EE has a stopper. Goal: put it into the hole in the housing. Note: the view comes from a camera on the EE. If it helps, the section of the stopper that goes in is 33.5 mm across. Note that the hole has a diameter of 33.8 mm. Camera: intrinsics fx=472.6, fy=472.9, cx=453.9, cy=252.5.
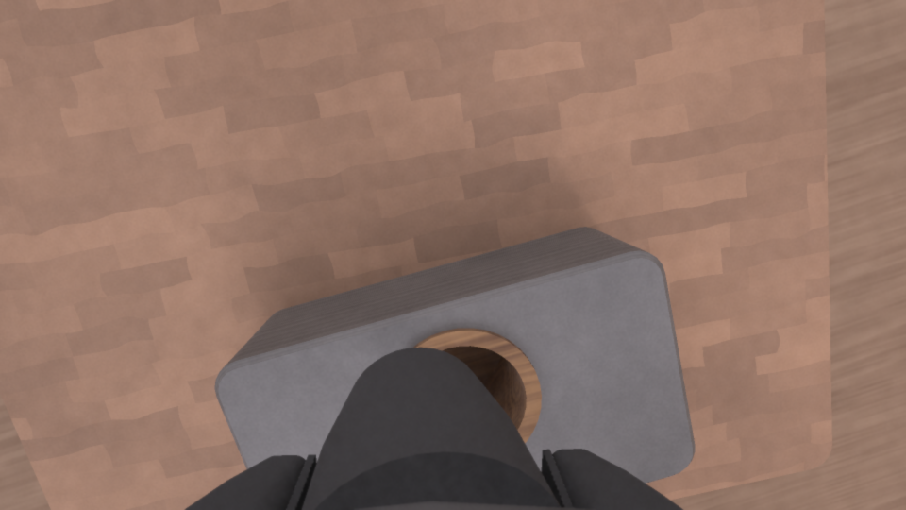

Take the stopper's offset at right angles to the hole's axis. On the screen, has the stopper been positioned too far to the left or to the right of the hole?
It has been positioned too far to the left.
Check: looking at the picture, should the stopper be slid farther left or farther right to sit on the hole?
Farther right
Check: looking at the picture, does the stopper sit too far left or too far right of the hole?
Too far left
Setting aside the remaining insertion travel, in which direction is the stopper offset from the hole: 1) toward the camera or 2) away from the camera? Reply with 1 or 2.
1
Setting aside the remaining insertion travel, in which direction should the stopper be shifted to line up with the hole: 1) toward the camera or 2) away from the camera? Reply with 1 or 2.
2
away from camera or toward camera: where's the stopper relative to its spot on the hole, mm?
toward camera, 16.8 mm
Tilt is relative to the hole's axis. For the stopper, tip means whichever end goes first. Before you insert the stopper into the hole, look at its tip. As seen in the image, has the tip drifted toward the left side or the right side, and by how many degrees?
The left side, 4 degrees
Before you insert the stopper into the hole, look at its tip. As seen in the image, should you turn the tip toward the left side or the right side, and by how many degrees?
The right side, 4 degrees
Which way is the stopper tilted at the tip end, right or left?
Left
